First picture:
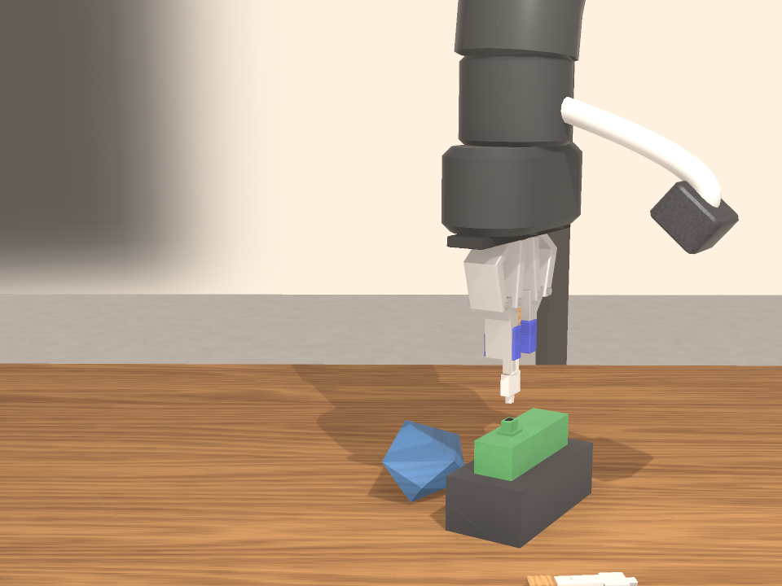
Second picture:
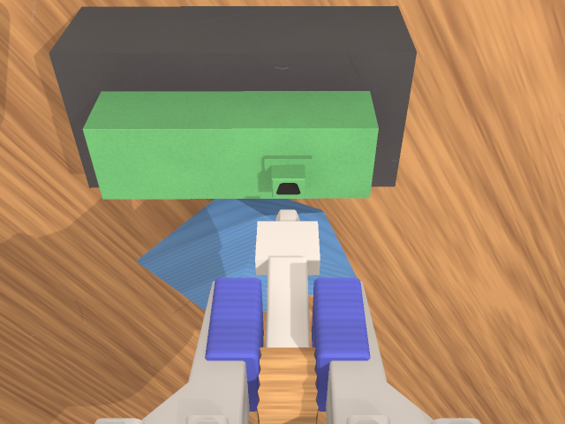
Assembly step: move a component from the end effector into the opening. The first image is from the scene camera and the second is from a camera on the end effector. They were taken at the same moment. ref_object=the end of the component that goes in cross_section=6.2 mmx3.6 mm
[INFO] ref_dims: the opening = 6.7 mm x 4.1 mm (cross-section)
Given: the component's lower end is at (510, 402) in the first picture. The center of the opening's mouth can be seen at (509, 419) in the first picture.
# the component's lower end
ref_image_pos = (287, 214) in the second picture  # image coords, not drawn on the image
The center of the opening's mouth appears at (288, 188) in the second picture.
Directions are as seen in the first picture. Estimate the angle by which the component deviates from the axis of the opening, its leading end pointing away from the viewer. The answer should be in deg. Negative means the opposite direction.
0

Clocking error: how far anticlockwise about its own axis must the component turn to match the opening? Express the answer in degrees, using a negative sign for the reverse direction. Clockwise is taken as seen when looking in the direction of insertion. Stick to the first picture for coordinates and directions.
0
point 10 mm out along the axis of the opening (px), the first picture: (509, 403)
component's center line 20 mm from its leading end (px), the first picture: (510, 369)
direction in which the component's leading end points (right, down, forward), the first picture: [0.00, 0.98, 0.18]
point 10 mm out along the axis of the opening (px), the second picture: (288, 213)
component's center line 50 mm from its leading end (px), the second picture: (287, 389)
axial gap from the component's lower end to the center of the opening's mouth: 10.5 mm
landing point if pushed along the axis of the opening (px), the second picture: (287, 188)
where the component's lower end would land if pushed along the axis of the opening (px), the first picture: (509, 419)

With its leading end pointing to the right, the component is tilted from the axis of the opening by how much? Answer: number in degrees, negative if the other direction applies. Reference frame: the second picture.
0
